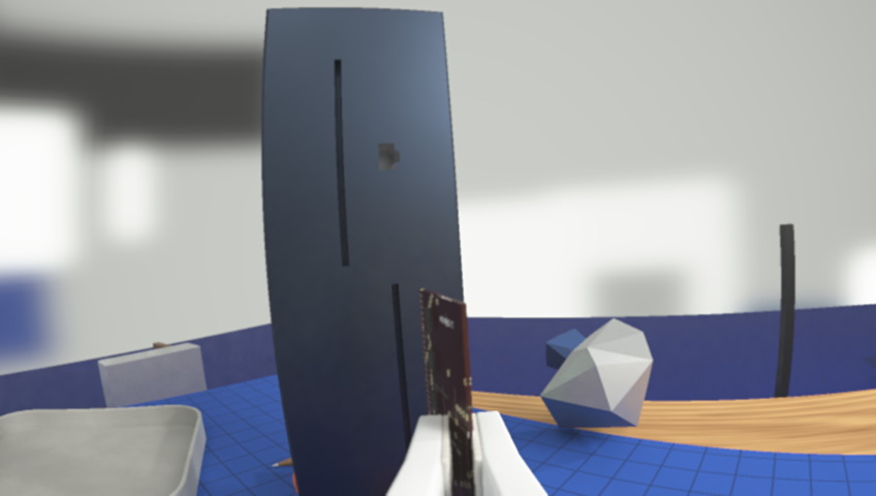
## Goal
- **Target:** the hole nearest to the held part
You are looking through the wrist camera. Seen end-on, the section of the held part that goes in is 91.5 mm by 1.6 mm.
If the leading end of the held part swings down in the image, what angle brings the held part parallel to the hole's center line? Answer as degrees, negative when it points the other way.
0
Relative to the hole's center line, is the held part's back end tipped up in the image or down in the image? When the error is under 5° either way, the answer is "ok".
ok
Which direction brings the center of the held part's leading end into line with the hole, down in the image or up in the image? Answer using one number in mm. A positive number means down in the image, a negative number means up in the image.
2
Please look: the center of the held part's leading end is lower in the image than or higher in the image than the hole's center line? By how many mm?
Higher, 2 mm
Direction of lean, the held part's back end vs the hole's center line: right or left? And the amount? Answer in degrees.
0°
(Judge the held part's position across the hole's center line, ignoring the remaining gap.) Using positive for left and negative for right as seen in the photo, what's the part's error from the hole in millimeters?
-1 mm
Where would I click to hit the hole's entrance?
(403, 386)
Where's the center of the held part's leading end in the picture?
(430, 414)
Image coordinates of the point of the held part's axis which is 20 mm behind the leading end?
(447, 435)
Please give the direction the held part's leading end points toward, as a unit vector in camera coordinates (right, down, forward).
[-0.28, 0.01, 0.96]
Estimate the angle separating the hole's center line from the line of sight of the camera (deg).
21°
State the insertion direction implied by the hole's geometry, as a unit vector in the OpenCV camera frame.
[-0.28, 0.01, 0.96]
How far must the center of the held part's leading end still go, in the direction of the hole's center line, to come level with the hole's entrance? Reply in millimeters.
42 mm
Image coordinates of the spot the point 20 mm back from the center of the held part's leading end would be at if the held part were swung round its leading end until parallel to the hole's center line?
(447, 435)
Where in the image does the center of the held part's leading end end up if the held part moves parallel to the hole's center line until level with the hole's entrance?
(406, 382)
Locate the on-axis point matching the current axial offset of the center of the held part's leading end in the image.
(426, 419)
